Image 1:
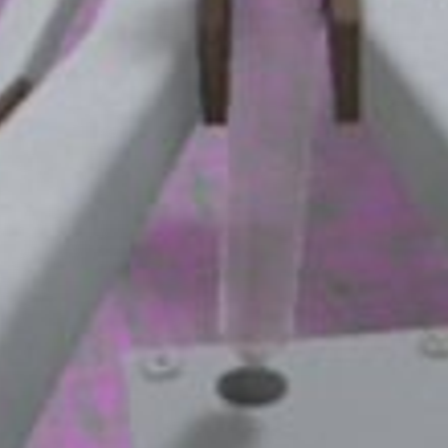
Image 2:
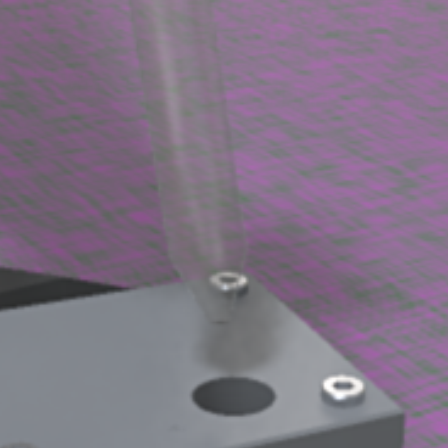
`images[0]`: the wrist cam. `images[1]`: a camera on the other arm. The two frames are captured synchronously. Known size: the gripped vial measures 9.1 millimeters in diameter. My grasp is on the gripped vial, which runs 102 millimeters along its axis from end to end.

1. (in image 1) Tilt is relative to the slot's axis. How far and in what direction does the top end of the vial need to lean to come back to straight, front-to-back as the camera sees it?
21° away from the camera

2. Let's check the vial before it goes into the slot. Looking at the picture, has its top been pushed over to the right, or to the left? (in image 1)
Right

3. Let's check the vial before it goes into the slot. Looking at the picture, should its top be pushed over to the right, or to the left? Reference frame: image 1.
Left

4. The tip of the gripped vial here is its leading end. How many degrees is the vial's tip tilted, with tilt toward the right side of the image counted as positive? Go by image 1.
-2°

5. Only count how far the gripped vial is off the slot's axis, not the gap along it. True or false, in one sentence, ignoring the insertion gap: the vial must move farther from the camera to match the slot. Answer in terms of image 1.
True, it must move farther from the camera.

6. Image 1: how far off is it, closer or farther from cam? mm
closer, 4.9 mm

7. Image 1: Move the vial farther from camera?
Yes
